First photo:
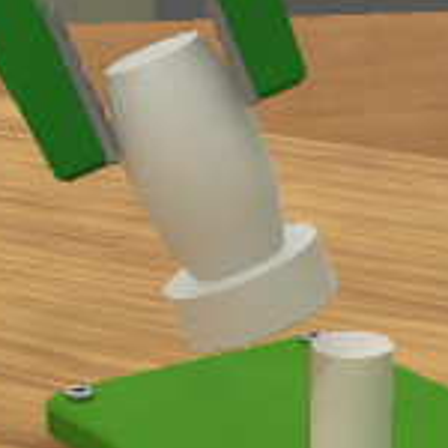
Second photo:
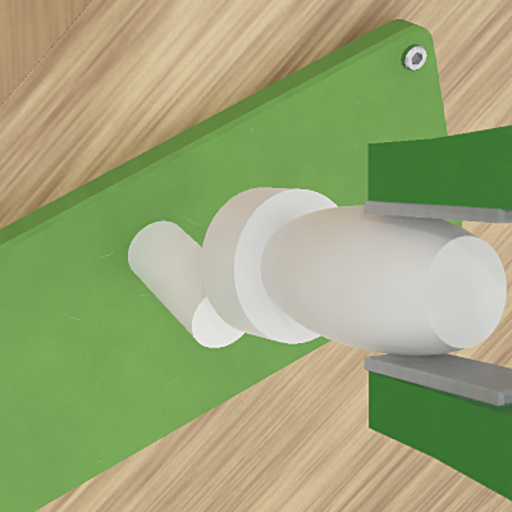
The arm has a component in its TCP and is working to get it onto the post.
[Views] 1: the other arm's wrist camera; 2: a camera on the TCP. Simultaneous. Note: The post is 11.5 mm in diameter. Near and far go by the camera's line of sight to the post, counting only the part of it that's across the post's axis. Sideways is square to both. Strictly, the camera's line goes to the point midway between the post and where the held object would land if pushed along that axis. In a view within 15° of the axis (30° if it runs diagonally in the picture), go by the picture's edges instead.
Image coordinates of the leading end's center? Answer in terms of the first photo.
[263, 315]

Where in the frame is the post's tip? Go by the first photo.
[352, 344]

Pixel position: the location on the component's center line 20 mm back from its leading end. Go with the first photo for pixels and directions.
[205, 179]

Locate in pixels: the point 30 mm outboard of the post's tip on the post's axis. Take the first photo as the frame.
[356, 124]

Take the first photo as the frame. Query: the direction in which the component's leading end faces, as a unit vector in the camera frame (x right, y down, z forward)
[0.35, 0.82, 0.45]

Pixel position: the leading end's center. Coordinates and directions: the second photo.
[261, 260]

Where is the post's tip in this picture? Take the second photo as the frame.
[224, 316]

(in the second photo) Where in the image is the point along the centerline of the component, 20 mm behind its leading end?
[357, 275]

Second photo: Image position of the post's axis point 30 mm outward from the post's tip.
[342, 434]

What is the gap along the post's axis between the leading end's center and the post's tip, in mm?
4.2

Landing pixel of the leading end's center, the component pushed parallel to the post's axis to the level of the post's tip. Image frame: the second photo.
[246, 247]

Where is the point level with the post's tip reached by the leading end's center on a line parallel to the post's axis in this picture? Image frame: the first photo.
[263, 344]
